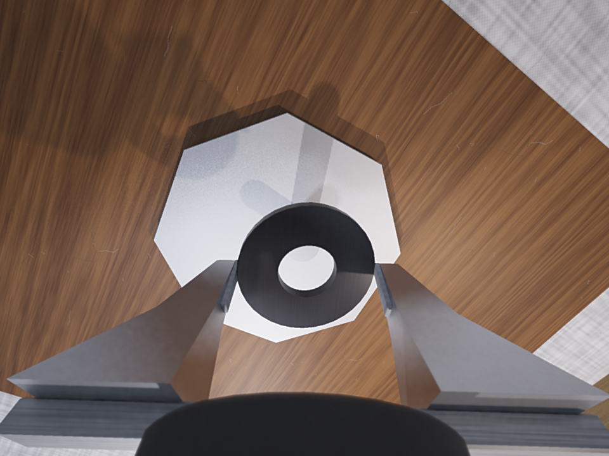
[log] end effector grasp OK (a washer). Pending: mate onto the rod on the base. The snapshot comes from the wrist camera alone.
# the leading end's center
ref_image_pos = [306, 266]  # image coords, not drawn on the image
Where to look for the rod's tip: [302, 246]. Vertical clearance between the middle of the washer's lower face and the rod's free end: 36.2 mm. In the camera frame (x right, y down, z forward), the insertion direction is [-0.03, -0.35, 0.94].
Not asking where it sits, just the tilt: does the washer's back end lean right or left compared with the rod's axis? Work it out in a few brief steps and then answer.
Leading end at [306, 266]
10 mm back along its center line: [309, 282]
If it were straight, that would be at [307, 282]
The difference has a component of 2.2 px right
At about 3.25 px/mm, that's 2.2 / 3.25 = 0.7 mm
Its back end leans asin(0.7 / 10) = 4° that way, so its leading end points left
Answer: right

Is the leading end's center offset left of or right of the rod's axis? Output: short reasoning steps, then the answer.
Leading end at [306, 266], rod at [302, 246]
Gap along the axis ≈ 36.2 mm
Pushed straight on, it lands at [303, 228]
Its miss has a component of 1.7 px right
Scale that way ≈ 2.07 px/mm
Offset = 1.7 / 2.07 = 0.8 mm
Answer: right

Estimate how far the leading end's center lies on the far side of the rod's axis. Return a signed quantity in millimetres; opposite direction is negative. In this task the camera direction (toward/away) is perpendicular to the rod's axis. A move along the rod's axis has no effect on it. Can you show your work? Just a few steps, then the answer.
Leading end at [306, 266], rod at [302, 246]
Gap along the axis ≈ 36.2 mm
Pushed straight on, it lands at [303, 228]
Its miss has a component of 17.9 px towards the camera
Scale that way ≈ 1.9 px/mm
Offset = 17.9 / 1.9 = 9.4 mm
Answer: -9.4

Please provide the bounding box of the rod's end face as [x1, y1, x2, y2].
[286, 231, 319, 261]

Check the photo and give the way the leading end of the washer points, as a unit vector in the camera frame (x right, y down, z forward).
[-0.10, -0.35, 0.93]

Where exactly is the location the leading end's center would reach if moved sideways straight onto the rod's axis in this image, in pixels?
[305, 289]
